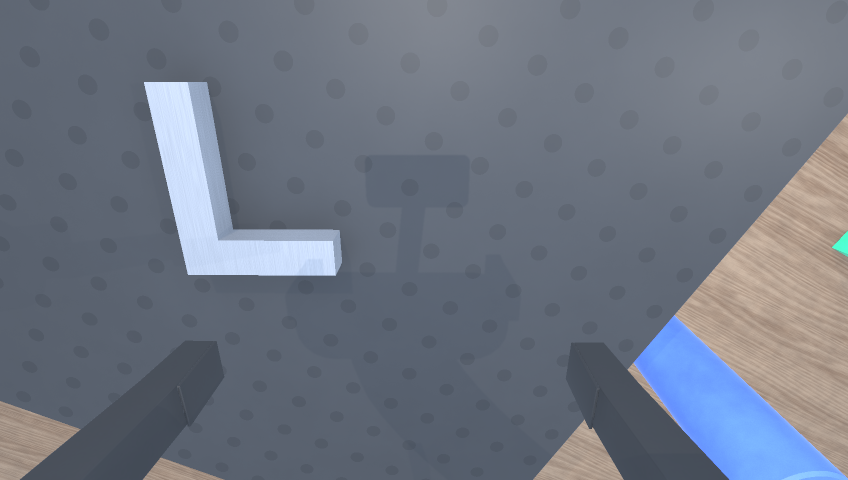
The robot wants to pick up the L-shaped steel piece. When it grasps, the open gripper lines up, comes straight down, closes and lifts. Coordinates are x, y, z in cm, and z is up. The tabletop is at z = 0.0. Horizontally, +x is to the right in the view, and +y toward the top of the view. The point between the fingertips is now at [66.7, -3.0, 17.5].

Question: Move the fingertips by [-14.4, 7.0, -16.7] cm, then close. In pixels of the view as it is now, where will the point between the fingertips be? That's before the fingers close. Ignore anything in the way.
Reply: [182, 97]

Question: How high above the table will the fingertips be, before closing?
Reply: 0.7 cm

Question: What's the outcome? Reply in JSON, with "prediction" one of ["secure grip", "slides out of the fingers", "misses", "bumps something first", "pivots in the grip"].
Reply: {"prediction": "pivots in the grip"}

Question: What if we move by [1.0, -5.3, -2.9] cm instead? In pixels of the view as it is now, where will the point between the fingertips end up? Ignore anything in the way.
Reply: [427, 421]

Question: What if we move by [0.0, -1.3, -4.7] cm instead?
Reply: [403, 313]

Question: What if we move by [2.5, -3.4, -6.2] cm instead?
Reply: [458, 335]

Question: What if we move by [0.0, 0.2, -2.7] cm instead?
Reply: [399, 309]

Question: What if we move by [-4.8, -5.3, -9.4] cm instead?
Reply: [324, 332]

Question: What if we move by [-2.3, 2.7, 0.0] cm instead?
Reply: [308, 280]

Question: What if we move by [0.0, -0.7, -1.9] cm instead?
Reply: [398, 341]

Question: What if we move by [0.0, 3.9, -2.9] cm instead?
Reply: [397, 209]
